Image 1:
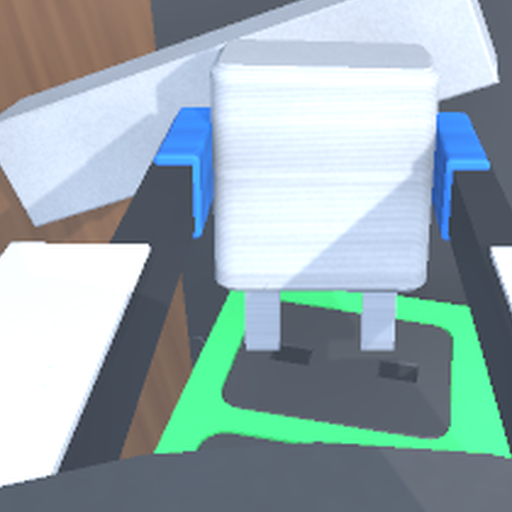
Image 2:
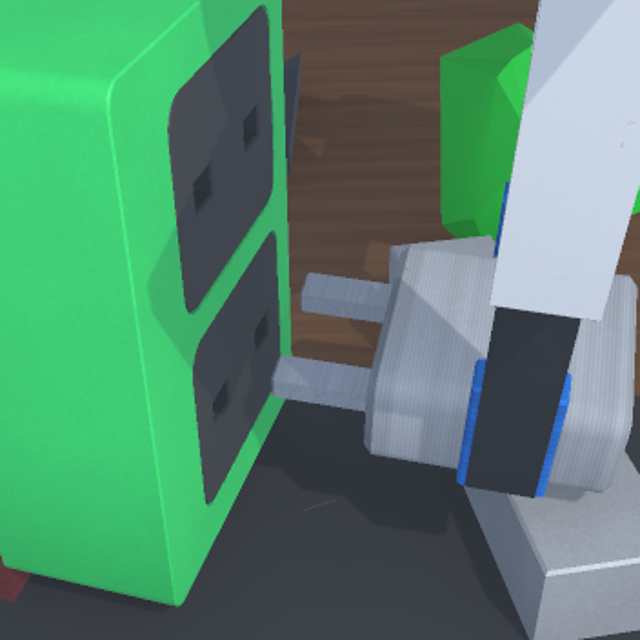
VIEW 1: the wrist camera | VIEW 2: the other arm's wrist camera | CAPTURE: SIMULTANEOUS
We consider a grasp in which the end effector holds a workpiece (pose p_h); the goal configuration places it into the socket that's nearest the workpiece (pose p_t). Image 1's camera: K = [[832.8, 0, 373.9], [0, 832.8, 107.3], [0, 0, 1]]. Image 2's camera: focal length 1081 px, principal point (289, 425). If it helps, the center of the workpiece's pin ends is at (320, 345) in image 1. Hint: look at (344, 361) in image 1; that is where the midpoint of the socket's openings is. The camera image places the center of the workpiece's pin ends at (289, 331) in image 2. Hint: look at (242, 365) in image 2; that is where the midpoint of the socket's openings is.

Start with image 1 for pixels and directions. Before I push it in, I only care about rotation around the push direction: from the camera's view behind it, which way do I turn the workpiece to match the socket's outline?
Clockwise
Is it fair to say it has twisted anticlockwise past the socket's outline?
Yes
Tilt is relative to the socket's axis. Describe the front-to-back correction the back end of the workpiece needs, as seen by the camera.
Leaning toward the camera
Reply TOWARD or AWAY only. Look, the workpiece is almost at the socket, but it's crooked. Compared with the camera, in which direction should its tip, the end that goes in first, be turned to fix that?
AWAY
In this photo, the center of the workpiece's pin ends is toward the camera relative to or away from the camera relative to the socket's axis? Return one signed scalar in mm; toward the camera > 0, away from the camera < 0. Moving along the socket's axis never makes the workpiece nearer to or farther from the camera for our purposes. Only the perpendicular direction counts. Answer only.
5.3
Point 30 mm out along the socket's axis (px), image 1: (359, 234)
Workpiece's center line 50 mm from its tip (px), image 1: (325, 101)
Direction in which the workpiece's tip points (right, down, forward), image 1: [-0.04, 0.95, 0.32]
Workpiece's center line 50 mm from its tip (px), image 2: (572, 375)
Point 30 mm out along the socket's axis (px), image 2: (405, 393)
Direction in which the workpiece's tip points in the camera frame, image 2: [-0.97, -0.16, 0.16]
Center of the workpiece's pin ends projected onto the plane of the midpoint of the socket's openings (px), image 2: (249, 325)
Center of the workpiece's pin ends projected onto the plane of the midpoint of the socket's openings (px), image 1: (317, 376)
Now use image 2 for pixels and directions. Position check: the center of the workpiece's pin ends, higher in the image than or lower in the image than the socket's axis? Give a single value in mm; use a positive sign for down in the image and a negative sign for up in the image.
-7.4
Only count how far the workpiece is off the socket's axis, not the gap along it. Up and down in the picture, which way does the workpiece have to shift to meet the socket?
Down
